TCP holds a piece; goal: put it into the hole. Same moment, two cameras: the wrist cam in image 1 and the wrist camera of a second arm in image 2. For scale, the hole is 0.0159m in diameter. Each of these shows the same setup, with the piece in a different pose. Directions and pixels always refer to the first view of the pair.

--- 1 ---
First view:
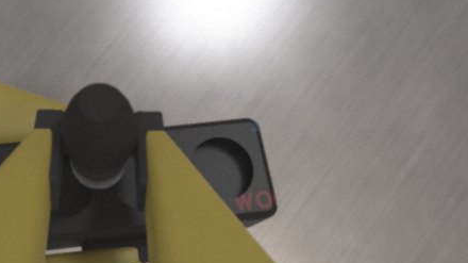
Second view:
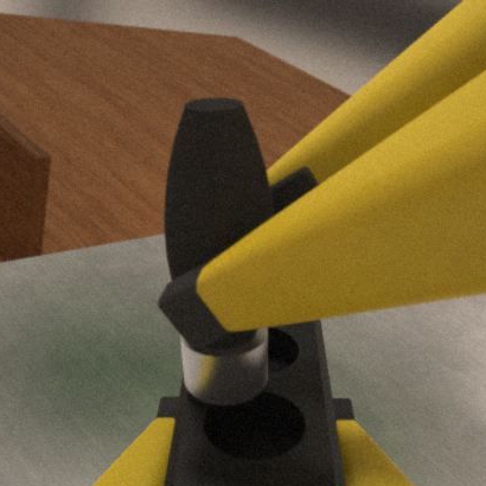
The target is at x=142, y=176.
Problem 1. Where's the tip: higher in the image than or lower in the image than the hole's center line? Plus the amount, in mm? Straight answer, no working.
Higher, 4 mm

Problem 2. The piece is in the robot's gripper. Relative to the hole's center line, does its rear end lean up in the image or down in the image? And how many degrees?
Up, 1°

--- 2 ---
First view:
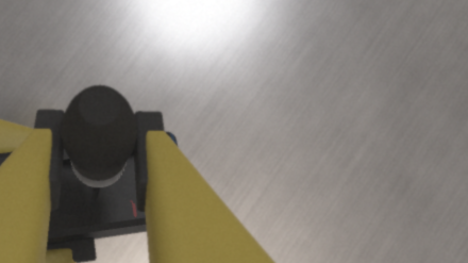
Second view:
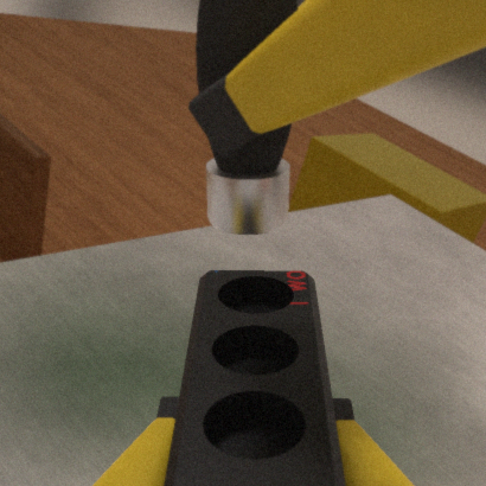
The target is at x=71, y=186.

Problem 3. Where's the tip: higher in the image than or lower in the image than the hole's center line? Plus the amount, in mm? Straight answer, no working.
Higher, 3 mm

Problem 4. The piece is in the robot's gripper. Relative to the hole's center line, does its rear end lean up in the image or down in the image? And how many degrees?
0°
